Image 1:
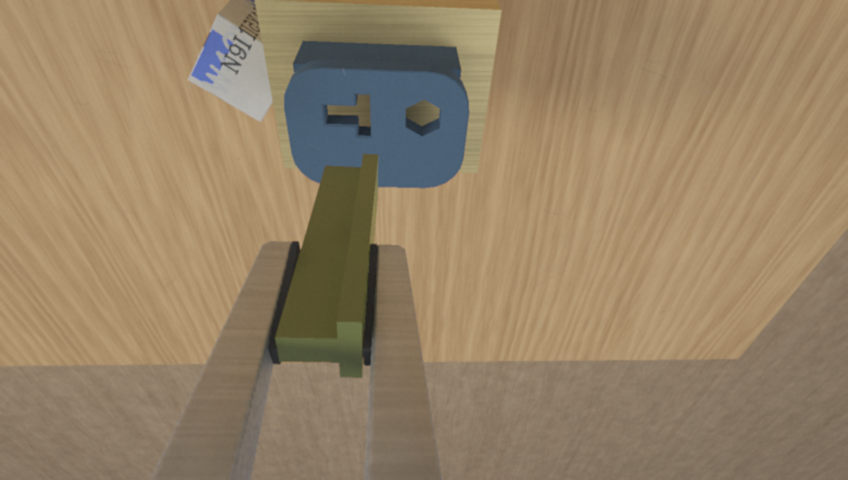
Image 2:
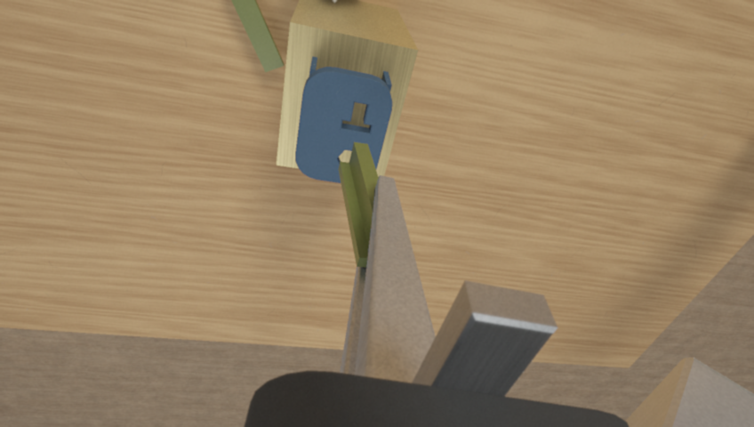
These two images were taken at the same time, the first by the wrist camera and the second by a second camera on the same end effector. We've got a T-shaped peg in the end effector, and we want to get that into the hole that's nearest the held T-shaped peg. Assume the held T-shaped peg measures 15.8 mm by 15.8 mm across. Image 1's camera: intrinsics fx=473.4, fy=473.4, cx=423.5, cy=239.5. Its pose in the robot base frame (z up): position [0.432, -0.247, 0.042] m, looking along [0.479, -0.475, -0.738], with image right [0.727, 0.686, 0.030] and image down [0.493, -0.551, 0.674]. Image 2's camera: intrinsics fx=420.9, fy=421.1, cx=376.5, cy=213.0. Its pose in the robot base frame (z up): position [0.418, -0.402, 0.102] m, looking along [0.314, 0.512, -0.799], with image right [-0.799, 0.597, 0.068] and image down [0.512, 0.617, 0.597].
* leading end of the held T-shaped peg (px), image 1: (352, 176)
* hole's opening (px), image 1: (347, 116)
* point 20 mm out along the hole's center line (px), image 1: (342, 145)
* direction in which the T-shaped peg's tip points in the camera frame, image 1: [-0.03, -0.59, 0.80]
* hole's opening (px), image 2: (358, 118)
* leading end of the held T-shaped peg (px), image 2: (357, 157)
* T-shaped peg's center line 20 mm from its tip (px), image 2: (363, 179)
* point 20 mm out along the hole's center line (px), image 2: (359, 134)
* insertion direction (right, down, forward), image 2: [-0.07, -0.60, 0.80]
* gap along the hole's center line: 36.3 mm
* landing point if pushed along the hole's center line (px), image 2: (355, 125)
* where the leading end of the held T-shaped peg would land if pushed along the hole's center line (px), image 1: (360, 118)

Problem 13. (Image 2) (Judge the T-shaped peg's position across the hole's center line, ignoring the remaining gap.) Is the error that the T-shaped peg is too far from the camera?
Yes

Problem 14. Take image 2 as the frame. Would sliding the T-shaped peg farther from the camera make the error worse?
Yes

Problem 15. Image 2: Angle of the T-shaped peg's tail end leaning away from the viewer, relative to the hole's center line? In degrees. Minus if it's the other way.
1

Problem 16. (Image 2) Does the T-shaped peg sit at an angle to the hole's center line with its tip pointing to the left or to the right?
left

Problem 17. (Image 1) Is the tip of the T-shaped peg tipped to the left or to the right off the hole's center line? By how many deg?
1° right

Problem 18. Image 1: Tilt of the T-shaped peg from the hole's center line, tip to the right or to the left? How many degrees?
1° right
